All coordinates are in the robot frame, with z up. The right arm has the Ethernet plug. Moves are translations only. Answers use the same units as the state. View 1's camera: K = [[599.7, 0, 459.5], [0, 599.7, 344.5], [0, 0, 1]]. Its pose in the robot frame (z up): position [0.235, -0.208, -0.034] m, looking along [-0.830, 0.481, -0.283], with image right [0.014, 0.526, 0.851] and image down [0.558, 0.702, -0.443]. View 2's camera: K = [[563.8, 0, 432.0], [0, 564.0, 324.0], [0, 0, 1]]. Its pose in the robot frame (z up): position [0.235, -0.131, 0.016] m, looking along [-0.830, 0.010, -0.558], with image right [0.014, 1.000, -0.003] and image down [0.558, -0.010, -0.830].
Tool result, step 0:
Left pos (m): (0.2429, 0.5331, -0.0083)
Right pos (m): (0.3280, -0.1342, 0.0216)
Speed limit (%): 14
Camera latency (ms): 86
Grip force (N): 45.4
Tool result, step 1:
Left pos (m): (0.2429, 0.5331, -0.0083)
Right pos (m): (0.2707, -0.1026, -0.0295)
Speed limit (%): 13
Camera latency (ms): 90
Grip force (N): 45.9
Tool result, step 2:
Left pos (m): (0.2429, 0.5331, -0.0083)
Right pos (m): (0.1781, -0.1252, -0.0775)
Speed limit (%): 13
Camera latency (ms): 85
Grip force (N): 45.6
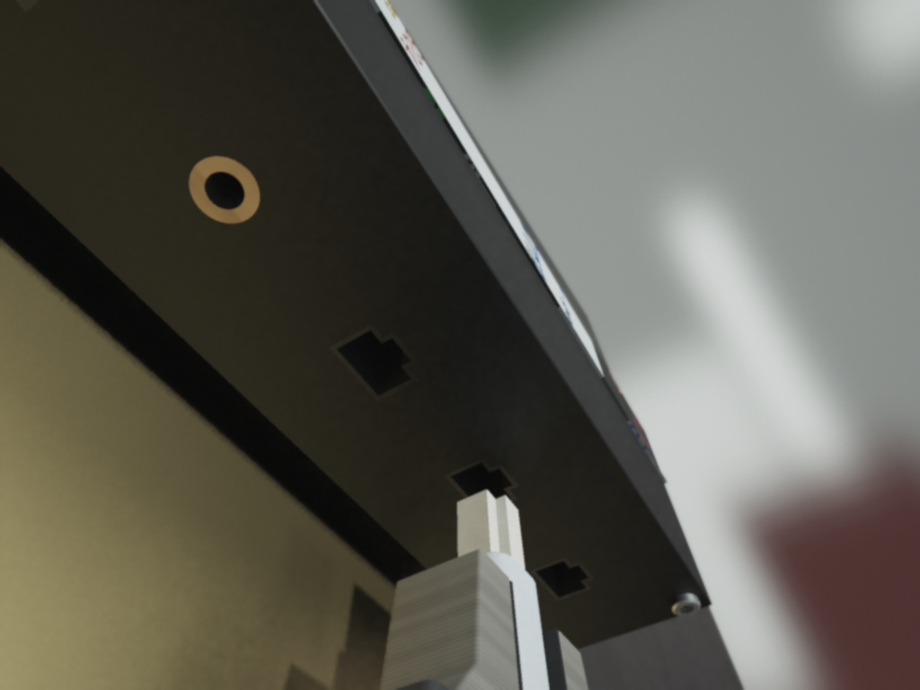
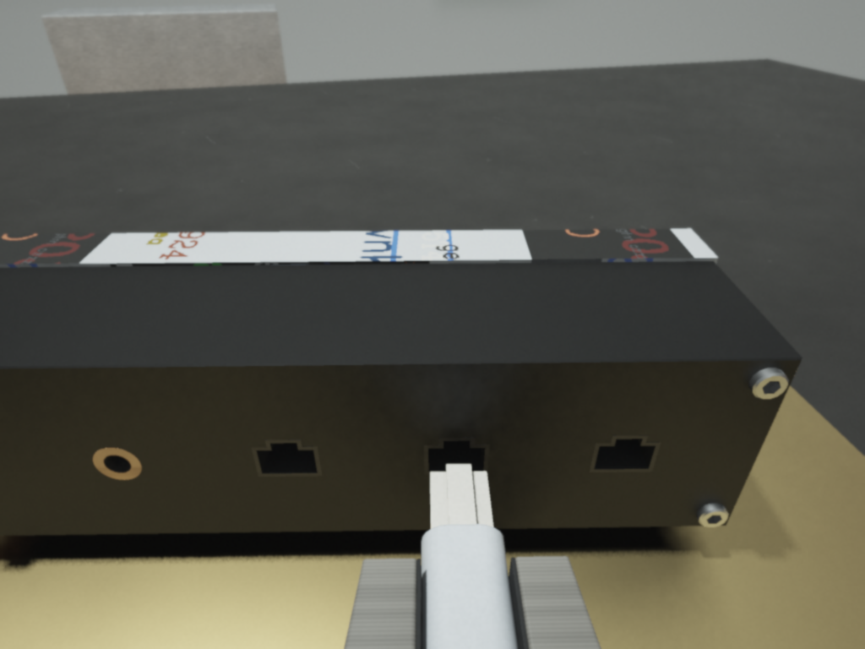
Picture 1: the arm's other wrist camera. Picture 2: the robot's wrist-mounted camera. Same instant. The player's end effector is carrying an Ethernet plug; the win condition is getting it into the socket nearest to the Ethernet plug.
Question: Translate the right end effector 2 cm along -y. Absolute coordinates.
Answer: (0.1781, -0.1452, -0.0775)
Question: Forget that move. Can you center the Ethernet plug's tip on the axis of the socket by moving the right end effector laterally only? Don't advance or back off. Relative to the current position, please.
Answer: (0.0000, 0.0000, -0.0010)
